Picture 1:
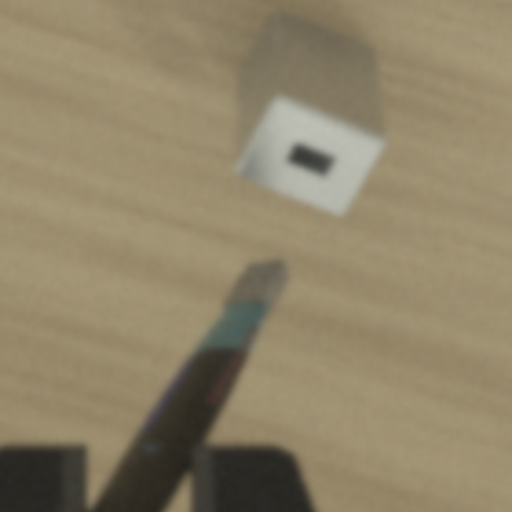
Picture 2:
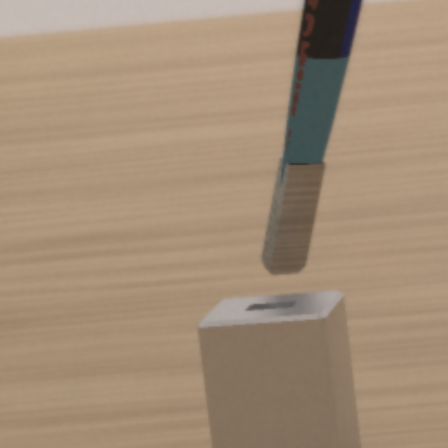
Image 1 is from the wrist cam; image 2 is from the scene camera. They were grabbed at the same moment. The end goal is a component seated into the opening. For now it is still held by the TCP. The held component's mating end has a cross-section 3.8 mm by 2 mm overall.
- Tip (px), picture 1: (270, 268)
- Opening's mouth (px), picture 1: (310, 159)
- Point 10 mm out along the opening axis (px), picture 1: (314, 224)
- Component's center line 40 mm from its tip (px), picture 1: (164, 448)
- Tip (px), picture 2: (281, 270)
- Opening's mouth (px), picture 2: (271, 305)
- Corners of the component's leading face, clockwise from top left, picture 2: (264, 268), (291, 266), (298, 273), (272, 275)
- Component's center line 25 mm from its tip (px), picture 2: (328, 28)
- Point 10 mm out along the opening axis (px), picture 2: (258, 198)
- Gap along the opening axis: 0.6 mm
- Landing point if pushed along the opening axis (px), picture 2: (282, 276)
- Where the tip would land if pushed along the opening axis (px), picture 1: (270, 264)

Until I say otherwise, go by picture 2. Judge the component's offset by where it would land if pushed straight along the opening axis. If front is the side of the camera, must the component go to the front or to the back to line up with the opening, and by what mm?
To the front, 12.7 mm.

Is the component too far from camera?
Yes

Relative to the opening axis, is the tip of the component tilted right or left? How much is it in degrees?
Left, 15.7°

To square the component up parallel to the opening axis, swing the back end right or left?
Left

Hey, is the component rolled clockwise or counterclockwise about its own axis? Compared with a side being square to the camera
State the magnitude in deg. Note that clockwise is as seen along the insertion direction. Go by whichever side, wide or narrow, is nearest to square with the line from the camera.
Counterclockwise, 31.4°

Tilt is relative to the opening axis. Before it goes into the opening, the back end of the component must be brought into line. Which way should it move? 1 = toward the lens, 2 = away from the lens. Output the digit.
2

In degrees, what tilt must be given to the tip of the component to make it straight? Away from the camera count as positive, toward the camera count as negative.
-15.1°

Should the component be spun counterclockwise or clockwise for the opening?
Clockwise

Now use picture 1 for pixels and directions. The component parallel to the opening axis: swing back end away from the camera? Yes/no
Yes

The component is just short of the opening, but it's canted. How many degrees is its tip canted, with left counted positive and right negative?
-11.8°

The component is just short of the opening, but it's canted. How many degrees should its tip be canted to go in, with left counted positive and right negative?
+11.8°

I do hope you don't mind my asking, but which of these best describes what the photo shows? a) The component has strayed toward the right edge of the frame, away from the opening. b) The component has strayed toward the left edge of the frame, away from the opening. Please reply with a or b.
b

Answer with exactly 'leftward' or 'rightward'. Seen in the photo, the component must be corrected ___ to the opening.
rightward
